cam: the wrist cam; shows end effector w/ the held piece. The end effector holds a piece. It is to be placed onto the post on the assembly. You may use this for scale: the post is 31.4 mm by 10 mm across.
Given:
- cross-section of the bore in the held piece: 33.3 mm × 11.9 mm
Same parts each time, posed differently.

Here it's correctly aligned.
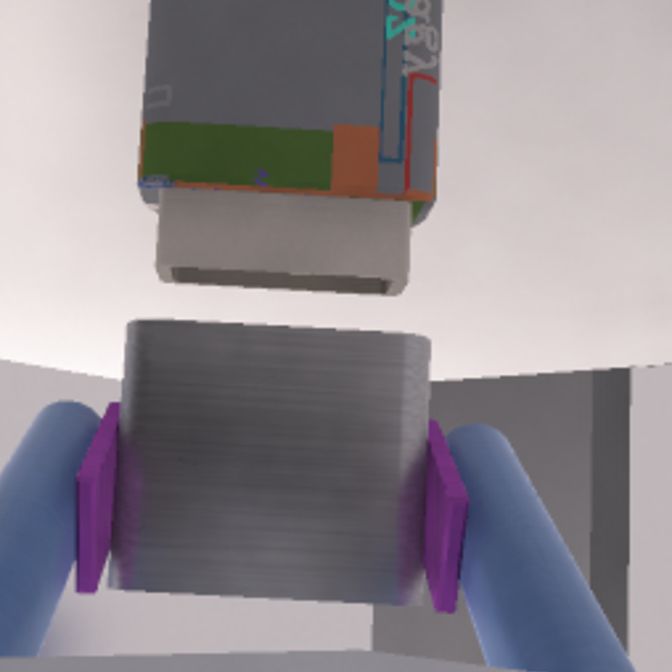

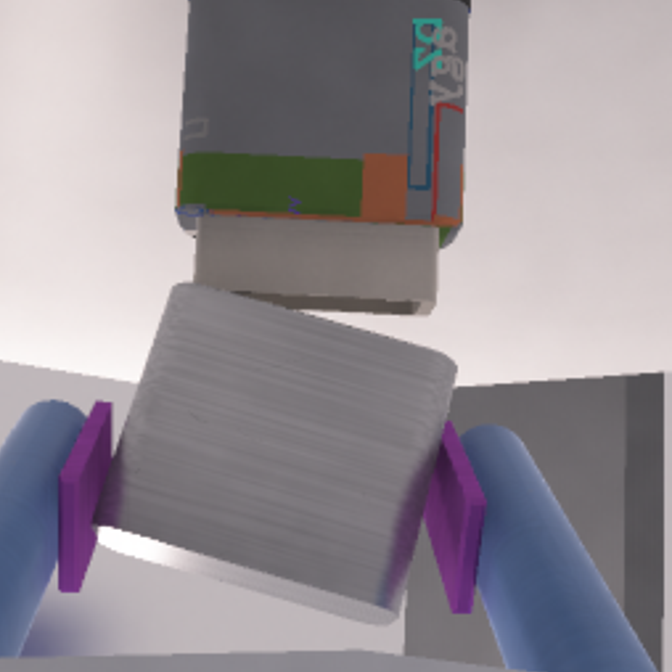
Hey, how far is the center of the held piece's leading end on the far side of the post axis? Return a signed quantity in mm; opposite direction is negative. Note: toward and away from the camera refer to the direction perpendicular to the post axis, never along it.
-2.6
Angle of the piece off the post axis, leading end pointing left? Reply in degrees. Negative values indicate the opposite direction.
-12
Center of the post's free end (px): (313, 303)

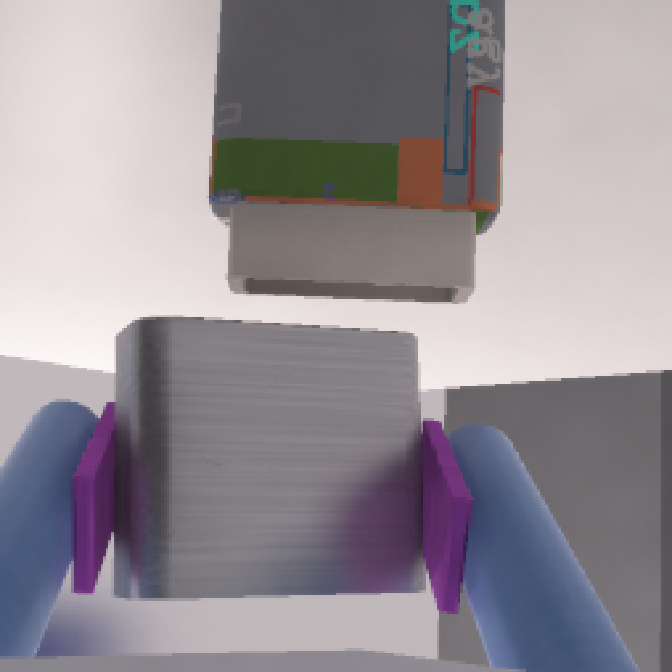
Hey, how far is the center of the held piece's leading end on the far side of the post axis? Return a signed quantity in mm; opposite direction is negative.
-3.6
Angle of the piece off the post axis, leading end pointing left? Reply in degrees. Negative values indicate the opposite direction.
4
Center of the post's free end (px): (348, 290)

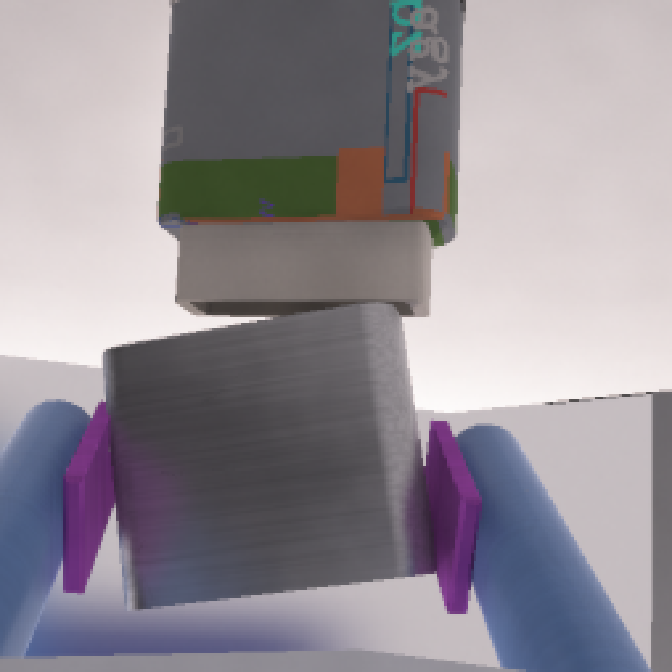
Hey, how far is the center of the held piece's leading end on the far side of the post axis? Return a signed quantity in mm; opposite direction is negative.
0.5
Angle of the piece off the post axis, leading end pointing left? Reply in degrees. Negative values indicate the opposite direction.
10
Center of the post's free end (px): (302, 309)

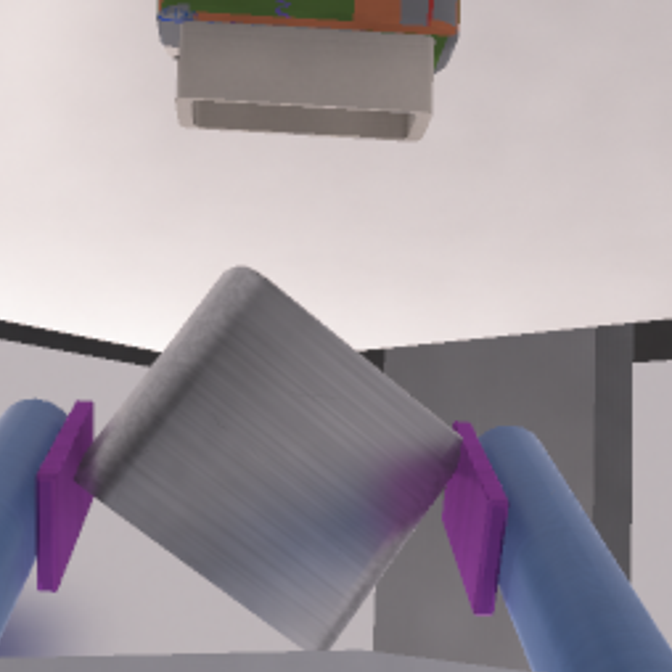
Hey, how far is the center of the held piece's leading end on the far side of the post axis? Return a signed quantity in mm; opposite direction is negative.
4.9
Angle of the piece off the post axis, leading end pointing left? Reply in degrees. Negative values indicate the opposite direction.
-33
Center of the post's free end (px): (302, 120)

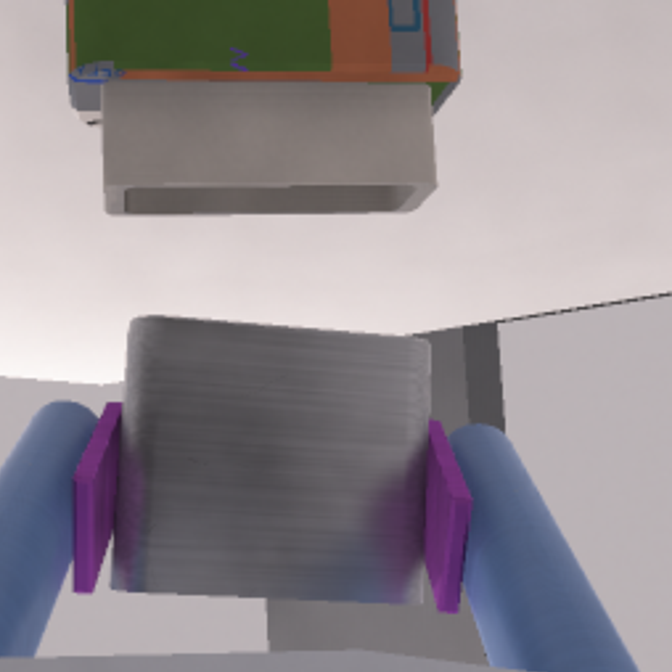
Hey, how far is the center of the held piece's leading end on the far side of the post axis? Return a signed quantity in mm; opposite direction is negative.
32.3
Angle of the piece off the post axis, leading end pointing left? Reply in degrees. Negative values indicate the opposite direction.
-6
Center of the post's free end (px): (268, 200)

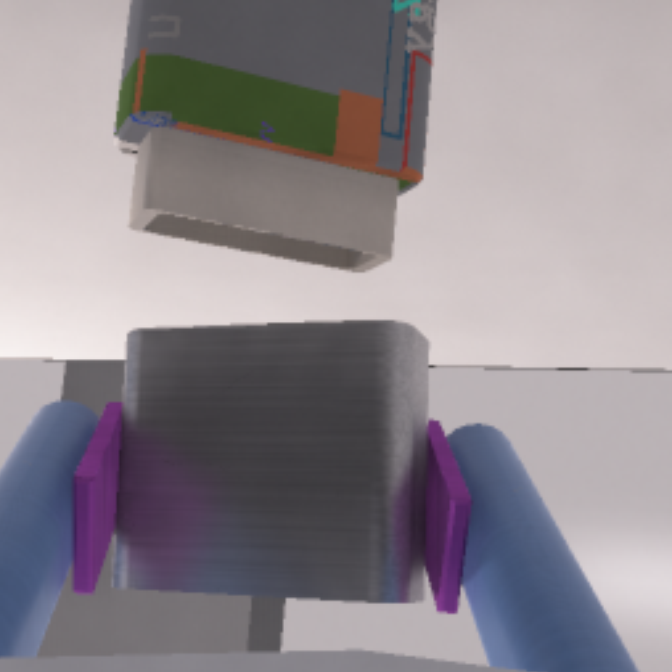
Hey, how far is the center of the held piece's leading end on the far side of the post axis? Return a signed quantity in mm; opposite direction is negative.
6.7
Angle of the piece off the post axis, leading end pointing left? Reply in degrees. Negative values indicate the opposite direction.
3
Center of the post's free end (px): (261, 243)

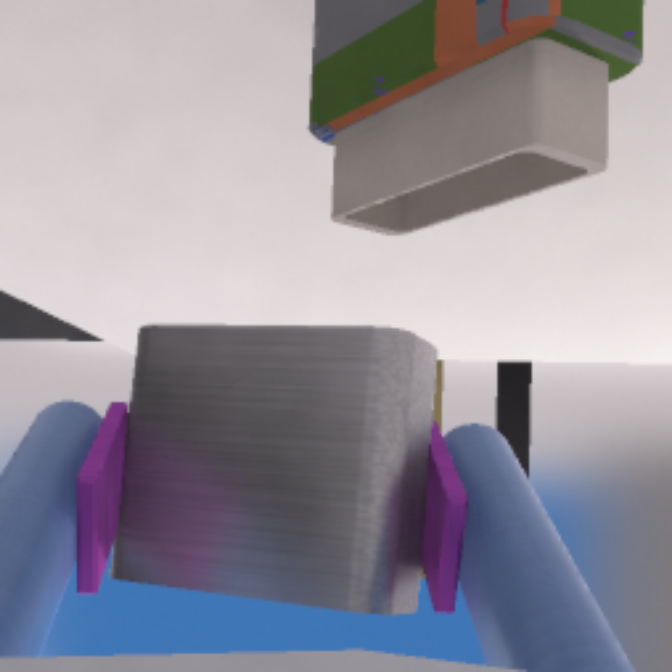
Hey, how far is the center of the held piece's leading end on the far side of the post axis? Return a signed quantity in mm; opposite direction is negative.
26.3
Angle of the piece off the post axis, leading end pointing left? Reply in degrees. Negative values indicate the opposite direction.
-3
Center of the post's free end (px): (456, 196)
